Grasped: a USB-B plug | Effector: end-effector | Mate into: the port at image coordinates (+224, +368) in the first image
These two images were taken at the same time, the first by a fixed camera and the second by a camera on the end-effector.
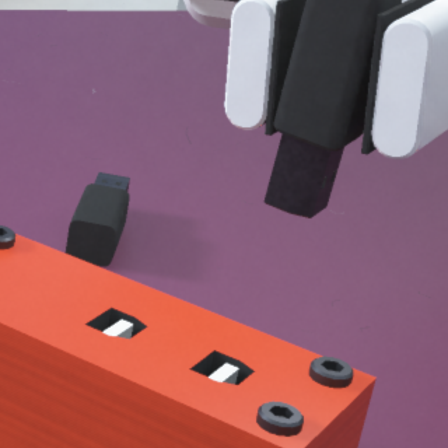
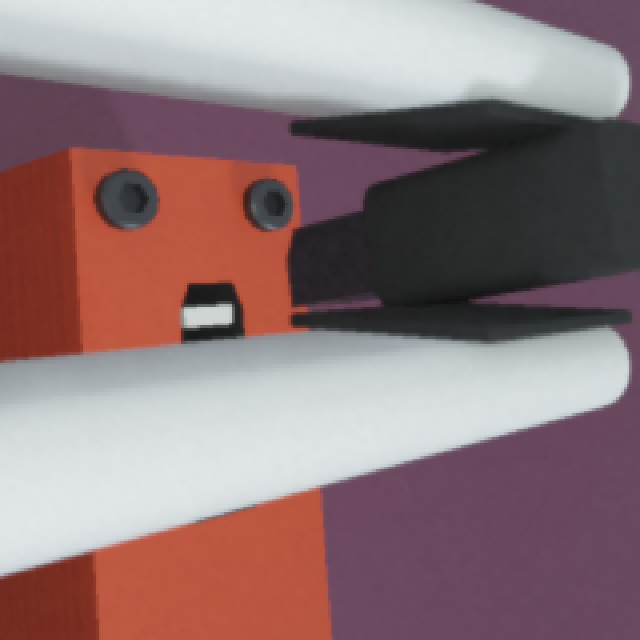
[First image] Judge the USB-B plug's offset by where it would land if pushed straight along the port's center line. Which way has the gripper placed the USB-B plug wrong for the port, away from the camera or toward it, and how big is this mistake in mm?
Away from the camera, 5 mm.
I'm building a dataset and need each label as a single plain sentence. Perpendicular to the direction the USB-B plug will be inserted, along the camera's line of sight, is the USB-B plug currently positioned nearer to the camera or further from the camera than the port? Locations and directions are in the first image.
It is positioned further from the camera.
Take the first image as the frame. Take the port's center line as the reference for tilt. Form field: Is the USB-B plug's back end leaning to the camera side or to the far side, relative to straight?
The back end leans 2° to the camera side.
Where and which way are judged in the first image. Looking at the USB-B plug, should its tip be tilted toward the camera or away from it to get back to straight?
toward
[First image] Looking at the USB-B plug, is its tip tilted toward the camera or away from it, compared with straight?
away
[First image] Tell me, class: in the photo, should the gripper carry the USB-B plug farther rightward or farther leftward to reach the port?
It should carry it farther leftward.
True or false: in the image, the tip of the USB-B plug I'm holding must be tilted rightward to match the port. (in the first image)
True
